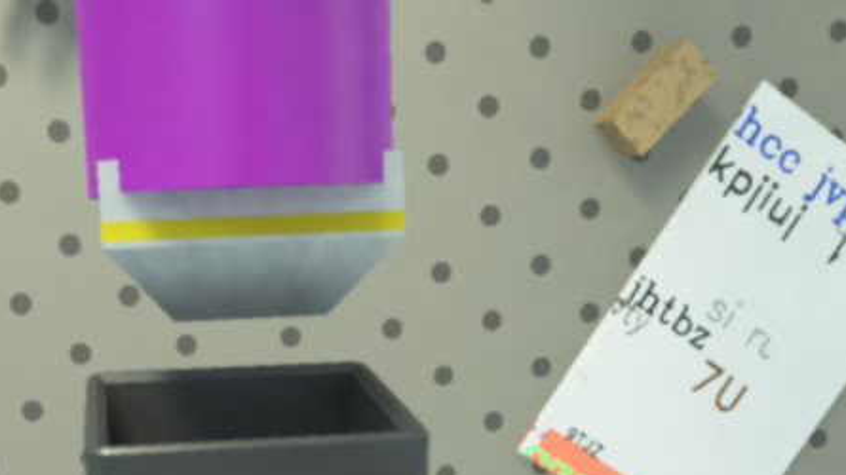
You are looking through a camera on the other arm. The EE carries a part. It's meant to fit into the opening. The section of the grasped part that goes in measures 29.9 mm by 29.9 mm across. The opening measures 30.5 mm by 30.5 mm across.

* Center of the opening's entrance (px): (242, 399)
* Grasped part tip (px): (243, 313)
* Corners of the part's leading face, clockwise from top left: (167, 312), (304, 306), (326, 315), (174, 322)
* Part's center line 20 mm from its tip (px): (235, 126)
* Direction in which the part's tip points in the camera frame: [0.04, 0.97, 0.22]
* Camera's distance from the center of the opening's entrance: 14.0 cm
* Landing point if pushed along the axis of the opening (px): (245, 394)

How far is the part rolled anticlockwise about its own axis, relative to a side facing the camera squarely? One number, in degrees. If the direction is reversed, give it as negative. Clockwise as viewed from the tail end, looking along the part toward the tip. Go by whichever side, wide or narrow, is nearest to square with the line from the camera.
5.7

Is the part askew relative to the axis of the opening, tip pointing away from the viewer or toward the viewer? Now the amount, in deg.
6.4 degrees toward

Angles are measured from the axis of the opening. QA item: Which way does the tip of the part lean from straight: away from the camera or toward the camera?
The tip leans 6.4° toward the camera.

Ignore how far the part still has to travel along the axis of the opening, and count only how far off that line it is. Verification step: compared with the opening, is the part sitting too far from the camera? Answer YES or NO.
YES

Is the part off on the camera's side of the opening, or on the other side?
the other side

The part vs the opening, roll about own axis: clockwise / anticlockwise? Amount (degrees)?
0.2 degrees clockwise
